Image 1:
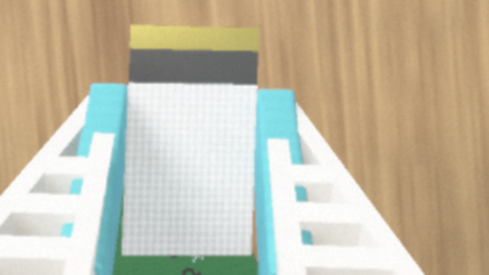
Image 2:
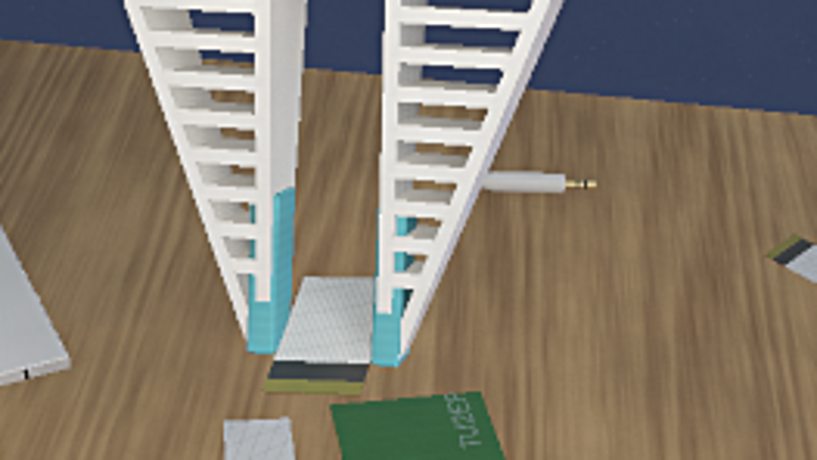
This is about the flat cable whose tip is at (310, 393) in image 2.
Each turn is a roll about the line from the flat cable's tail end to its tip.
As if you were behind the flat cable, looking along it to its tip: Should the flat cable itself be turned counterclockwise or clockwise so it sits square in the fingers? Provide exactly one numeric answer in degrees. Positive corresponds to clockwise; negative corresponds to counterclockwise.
-5
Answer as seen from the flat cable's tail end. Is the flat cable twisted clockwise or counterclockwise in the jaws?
clockwise
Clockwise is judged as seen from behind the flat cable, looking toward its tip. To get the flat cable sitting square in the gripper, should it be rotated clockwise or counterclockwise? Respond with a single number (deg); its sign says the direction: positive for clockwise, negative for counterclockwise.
-5
